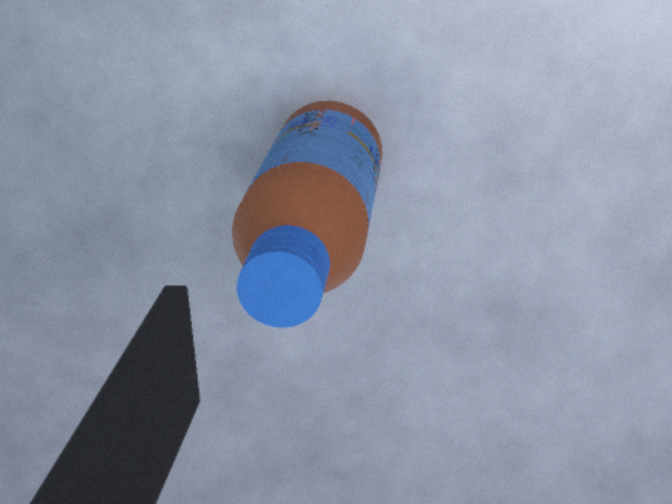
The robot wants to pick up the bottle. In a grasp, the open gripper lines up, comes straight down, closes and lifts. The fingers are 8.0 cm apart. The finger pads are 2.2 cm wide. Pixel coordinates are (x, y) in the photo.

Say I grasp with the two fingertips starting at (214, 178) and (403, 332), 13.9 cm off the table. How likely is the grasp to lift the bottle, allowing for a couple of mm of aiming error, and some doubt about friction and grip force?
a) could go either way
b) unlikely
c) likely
a
